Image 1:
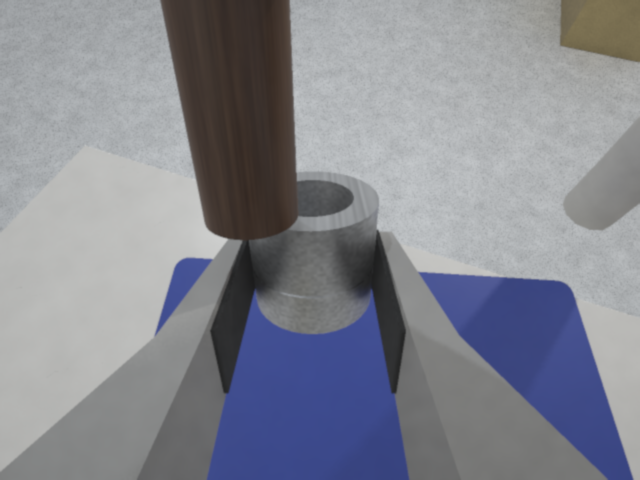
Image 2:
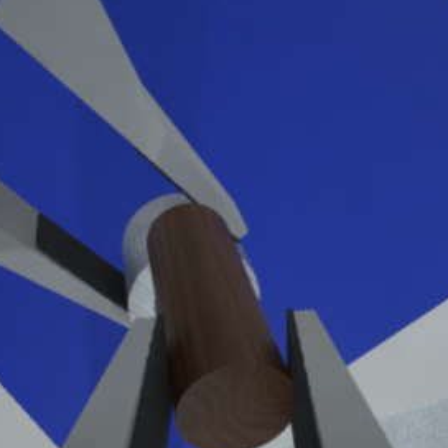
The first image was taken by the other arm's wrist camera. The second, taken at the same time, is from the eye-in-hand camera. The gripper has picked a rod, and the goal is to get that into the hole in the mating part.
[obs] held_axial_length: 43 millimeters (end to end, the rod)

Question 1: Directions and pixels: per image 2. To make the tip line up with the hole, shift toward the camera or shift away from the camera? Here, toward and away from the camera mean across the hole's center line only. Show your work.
Image 2: tip at [188, 241], hole at [195, 303]
Image 1: tip at [252, 215], hole at [311, 196]
Let g be the gap along the axis, d the offset away from image 2's camera, and s the offset to the right in image 2
s ≈ 1.9 mm
In image 2 it looks -10.8 mm out along the axis: 0.57 g + 0.82 d - 0.01 s = -10.8
In image 1 it looks -2.8 mm out along the axis: 0.9 g + 0.37 d + 0.23 s = -2.8
Solving: g = 2.5 mm, d = -14.9 mm
Answer: Away
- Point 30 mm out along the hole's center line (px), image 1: [308, 10]
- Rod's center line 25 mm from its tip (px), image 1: [231, 36]
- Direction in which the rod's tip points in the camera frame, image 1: [0.00, 0.84, 0.54]
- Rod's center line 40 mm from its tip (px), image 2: [233, 397]
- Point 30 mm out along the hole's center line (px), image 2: [224, 412]
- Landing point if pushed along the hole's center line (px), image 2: [186, 235]
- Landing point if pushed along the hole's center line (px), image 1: [253, 228]

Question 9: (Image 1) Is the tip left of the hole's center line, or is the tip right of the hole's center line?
Left

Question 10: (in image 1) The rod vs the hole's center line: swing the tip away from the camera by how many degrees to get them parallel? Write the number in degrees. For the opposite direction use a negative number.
0
